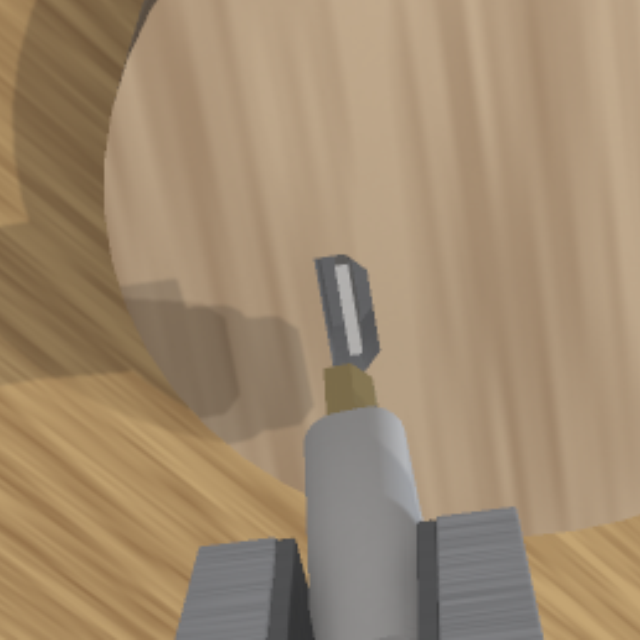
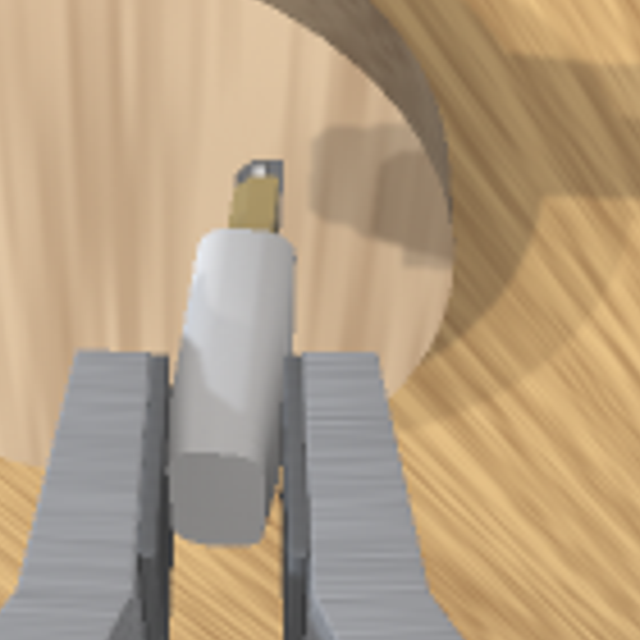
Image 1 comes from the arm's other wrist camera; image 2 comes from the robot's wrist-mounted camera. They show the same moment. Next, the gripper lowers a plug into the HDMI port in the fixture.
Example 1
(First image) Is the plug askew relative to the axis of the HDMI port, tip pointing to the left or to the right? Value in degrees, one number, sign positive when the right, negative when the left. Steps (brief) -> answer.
Tip at (358, 421)
20 mm back along its center line: (372, 569)
If it were straight, that would be at (369, 575)
The difference has a component of 3.5 px to the right
At about 11.61 px/mm, that's 3.5 / 11.61 = 0.3 mm
Its rear end leans asin(0.3 / 20) = 1° that way, so its tip points to the left
=> -1
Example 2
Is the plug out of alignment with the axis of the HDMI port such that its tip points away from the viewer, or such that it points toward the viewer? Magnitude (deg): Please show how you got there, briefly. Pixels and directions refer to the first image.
Tip at (358, 421)
20 mm back along its center line: (372, 569)
If it were straight, that would be at (369, 575)
The difference has a component of 5.2 px toward the viewer
At about 9.19 px/mm, that's 5.2 / 9.19 = 0.6 mm
Its rear end leans asin(0.6 / 20) = 2° that way, so its tip points away from the viewer
=> away, 2°
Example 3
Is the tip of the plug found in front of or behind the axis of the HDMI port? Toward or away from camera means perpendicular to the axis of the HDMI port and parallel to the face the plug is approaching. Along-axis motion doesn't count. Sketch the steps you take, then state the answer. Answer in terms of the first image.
The first image: tip at (358, 421), HDMI port at (349, 314)
The second image: tip at (256, 223), HDMI port at (257, 209)
Let g be the gap along the axis, d the offset away from the first image's camera, and s the offset to the right in the first image
s ≈ 0.2 mm
In the first image it looks 10.3 mm out along the axis: 0.57 g + 0.82 d = 10.3
In the second image it looks 1.5 mm out along the axis: 0.68 g - 0.73 d - 0.03 s = 1.5
Solving: g = 9.0 mm, d = 6.3 mm
=> behind
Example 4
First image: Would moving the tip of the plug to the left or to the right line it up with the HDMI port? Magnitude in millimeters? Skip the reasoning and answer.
left, 0.2 mm
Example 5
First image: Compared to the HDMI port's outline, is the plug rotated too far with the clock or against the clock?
against
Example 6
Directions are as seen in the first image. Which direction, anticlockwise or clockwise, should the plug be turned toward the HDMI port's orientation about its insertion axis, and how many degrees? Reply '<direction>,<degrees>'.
clockwise,2
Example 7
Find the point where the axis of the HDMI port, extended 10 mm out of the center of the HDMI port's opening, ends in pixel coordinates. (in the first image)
(353, 375)
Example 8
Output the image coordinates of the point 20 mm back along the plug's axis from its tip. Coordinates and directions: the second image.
(235, 371)
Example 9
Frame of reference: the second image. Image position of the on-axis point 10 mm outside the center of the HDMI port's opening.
(250, 272)
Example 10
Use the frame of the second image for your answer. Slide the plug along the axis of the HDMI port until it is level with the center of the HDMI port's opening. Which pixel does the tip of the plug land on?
(262, 167)
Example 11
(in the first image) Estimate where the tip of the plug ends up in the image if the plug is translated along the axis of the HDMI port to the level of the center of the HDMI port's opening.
(354, 364)
